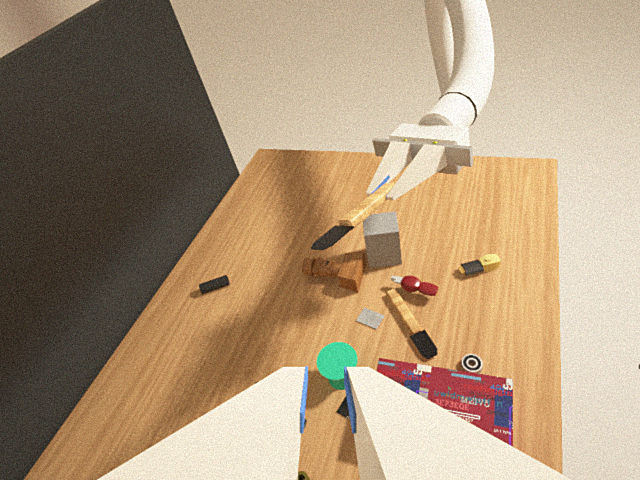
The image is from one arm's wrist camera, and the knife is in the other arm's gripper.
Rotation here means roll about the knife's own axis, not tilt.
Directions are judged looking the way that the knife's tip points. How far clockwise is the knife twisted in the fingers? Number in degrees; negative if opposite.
11
